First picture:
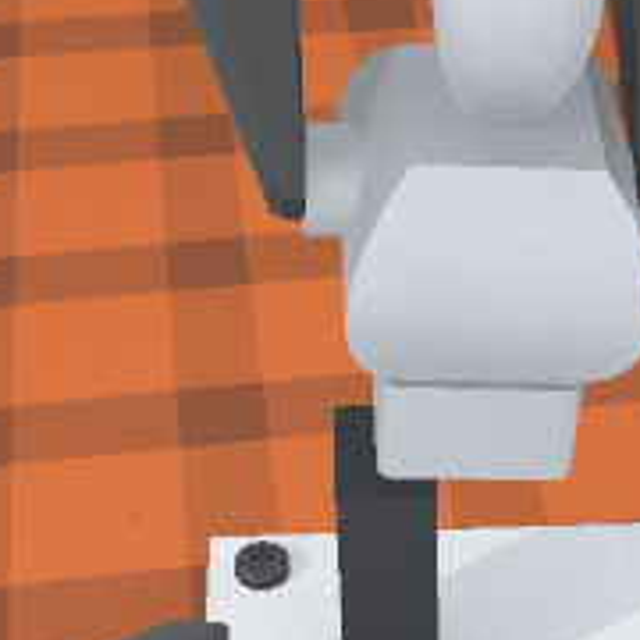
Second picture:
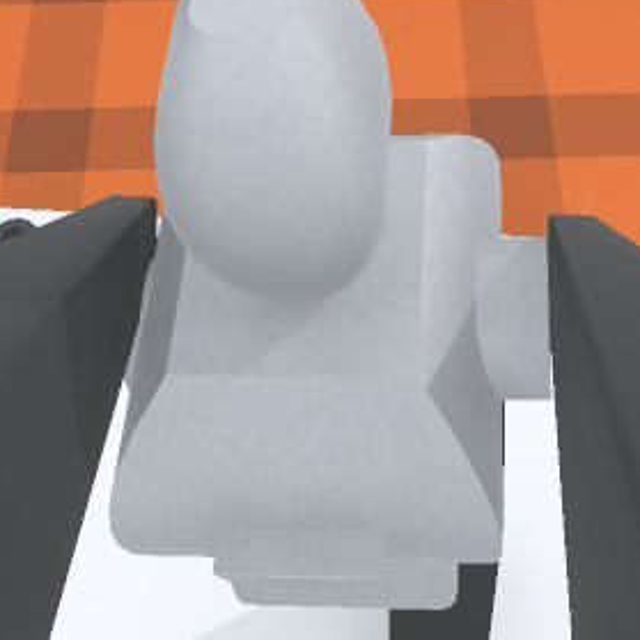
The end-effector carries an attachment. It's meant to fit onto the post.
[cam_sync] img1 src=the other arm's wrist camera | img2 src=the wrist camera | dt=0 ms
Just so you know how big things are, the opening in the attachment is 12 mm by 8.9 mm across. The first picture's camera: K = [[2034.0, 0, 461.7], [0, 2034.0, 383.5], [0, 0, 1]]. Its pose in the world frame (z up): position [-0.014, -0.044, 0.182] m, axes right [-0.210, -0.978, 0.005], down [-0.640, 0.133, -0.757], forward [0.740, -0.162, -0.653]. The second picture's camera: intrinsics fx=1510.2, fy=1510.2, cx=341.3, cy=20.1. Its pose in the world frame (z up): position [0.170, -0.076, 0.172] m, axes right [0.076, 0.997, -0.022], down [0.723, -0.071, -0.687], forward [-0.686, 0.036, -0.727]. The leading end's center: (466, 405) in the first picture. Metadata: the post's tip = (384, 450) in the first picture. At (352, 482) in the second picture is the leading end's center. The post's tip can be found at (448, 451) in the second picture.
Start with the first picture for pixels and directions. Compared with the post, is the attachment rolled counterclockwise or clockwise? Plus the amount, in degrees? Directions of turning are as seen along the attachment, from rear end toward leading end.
Counterclockwise, 0.8°
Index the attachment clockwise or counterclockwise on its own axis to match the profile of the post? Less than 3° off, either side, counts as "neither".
neither
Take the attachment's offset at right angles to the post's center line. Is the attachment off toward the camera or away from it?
away
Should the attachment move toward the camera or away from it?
toward
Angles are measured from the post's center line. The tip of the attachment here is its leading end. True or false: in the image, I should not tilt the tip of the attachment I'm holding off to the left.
True
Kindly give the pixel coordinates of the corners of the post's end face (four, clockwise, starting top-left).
(334, 406), (432, 403), (437, 496), (334, 499)
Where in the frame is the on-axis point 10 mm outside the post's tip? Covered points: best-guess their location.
(382, 361)
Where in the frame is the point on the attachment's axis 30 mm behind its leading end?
(499, 114)
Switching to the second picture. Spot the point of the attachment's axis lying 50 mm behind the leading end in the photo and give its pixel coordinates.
(258, 41)
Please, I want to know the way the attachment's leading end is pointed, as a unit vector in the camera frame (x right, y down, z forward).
[0.10, 0.68, 0.72]
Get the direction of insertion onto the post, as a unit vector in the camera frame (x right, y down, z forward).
[0.02, 0.69, 0.73]
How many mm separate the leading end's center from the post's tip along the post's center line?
1 mm
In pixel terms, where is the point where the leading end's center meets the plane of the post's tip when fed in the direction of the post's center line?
(352, 491)
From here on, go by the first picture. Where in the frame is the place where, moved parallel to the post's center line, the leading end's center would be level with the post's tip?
(466, 418)
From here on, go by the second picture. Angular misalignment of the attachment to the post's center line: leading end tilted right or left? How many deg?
Right, 4.7°
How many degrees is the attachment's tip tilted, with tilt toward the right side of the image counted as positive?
4.7°
